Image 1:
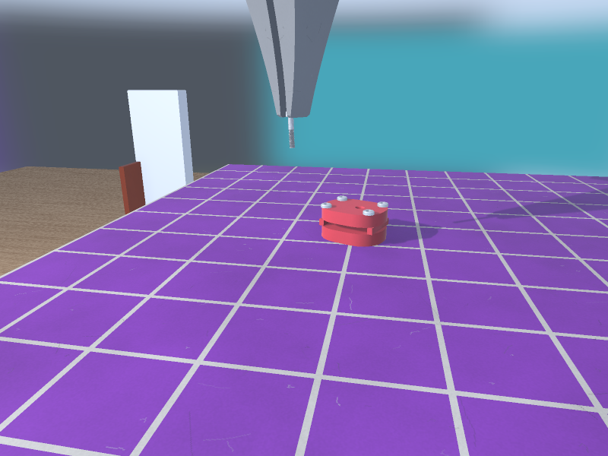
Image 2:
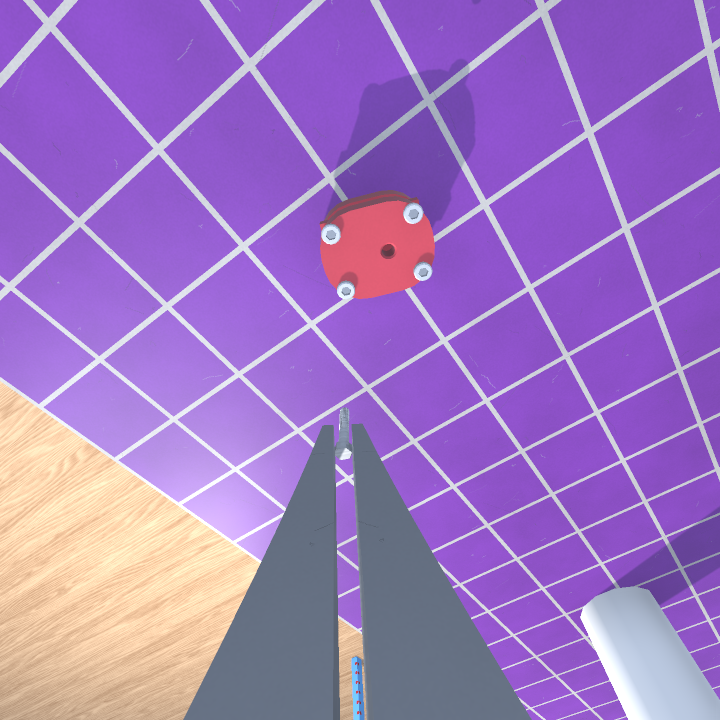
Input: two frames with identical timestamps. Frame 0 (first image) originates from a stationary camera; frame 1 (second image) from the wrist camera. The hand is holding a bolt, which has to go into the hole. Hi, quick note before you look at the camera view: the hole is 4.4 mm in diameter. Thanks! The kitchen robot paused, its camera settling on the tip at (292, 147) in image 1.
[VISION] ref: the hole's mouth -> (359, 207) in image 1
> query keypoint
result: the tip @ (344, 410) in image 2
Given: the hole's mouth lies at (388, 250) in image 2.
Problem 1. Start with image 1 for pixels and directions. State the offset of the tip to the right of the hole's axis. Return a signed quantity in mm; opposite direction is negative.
-38.4

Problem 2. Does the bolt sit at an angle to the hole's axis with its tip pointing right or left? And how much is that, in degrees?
Right, 3 degrees

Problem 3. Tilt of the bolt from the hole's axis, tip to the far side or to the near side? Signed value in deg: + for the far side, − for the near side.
-1

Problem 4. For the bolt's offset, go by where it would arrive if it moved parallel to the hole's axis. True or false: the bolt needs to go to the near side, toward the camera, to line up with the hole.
False

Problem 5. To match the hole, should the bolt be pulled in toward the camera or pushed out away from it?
Pushed out

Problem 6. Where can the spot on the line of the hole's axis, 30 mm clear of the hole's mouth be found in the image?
(362, 156)

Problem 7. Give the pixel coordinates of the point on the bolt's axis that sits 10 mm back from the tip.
(291, 128)

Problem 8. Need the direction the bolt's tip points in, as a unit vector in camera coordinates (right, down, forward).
[0.04, 0.95, 0.30]

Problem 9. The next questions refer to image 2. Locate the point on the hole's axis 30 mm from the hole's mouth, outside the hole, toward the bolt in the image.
(400, 283)

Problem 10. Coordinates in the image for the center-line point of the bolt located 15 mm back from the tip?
(343, 444)

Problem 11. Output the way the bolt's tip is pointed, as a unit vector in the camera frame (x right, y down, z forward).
[-0.01, -0.53, 0.85]

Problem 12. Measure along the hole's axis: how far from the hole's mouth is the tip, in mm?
37.1 mm

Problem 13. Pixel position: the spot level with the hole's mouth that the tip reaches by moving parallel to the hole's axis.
(341, 351)

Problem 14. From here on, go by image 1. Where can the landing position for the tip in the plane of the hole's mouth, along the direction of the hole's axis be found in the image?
(292, 214)

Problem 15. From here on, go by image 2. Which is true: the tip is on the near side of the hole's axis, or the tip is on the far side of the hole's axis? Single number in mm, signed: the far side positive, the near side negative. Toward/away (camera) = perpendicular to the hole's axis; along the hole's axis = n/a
35.7

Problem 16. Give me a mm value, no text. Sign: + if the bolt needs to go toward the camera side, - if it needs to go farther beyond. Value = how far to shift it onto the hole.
35.7
